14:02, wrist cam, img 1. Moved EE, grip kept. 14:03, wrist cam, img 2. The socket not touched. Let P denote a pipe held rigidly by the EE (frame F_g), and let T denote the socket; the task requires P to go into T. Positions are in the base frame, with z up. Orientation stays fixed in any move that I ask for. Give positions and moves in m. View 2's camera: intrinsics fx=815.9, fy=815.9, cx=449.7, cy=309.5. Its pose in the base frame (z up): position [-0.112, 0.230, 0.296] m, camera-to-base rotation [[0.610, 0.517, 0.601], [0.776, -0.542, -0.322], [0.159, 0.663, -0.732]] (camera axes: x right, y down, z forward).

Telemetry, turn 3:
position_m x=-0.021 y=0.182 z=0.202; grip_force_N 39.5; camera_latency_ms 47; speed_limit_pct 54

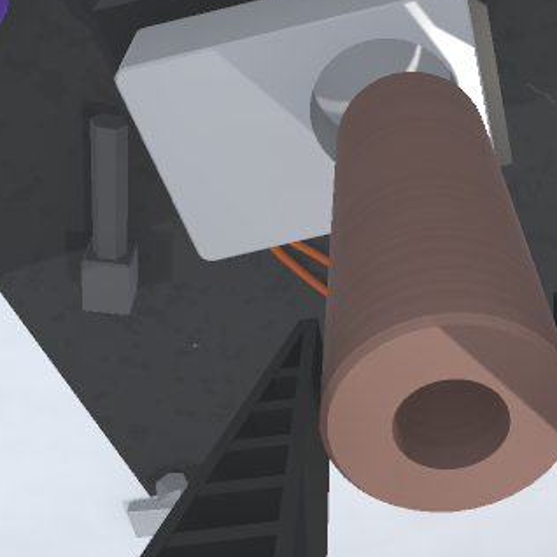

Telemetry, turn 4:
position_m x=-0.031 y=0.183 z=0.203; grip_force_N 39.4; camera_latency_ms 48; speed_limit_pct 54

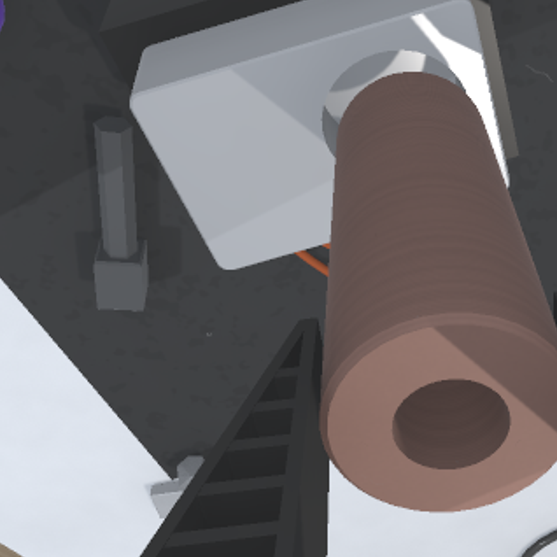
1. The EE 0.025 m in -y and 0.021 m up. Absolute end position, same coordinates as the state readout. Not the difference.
x=-0.031 y=0.158 z=0.224
